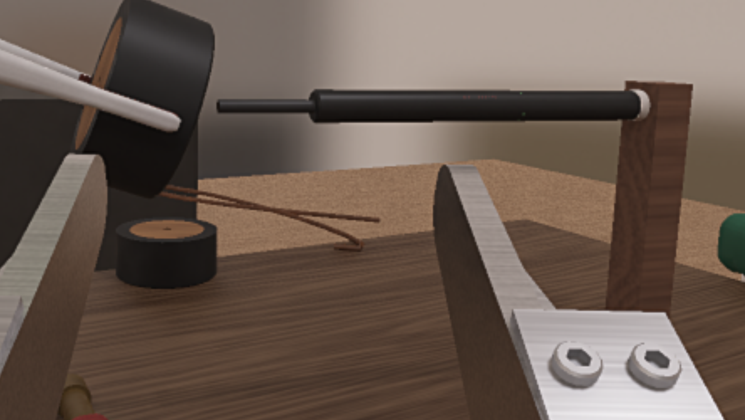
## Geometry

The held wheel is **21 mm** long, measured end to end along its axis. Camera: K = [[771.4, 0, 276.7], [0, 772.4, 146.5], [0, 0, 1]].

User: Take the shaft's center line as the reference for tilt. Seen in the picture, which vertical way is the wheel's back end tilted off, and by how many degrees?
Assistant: Up, 19°

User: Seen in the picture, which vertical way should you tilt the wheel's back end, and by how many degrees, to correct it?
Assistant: Down, 19°

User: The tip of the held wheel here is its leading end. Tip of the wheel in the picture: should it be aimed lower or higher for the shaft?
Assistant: higher

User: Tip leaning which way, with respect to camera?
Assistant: Away from the camera.

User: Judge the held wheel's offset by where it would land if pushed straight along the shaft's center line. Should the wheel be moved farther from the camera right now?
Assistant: No

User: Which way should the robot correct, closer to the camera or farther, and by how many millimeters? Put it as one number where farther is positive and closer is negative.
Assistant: -4.6 mm

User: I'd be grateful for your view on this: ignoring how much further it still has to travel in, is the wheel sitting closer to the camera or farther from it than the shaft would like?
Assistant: farther

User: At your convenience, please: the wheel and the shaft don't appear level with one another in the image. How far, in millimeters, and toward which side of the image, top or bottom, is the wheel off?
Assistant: Toward the bottom, 1.1 mm

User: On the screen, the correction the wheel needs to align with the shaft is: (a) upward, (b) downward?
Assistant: (a) upward
